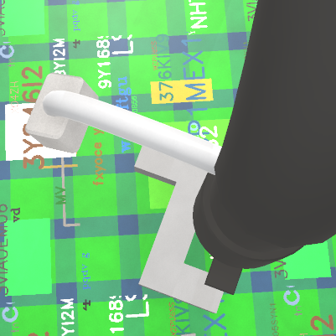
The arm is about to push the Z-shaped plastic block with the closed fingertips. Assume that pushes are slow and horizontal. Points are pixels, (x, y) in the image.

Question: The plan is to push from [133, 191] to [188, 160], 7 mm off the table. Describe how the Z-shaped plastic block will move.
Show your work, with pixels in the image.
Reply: In the image, it goes mostly right.
The center of mass is at [179, 223].
The push's line passes above the center of mass.
Pushing right, above the center of mass, turns it clockwise.
Answer: It slides, and turns clockwise by about 25° (seen from above).
